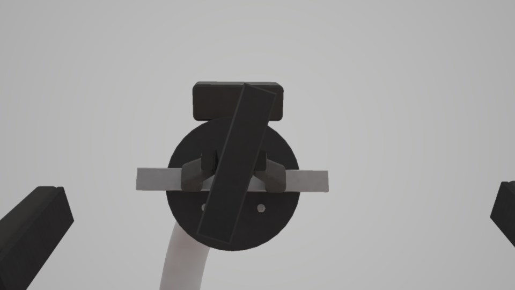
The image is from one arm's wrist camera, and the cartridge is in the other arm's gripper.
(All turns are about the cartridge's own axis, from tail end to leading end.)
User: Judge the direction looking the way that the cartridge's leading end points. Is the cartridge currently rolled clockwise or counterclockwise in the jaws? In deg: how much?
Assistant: 16.5° counterclockwise
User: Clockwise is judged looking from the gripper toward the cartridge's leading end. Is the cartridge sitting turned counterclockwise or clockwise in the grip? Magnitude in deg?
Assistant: 16.5° counterclockwise
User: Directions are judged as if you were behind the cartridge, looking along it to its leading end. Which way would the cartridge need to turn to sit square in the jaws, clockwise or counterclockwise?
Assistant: clockwise
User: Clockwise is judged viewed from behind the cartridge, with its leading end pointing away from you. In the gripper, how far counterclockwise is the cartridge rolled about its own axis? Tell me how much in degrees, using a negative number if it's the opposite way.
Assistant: +16.5
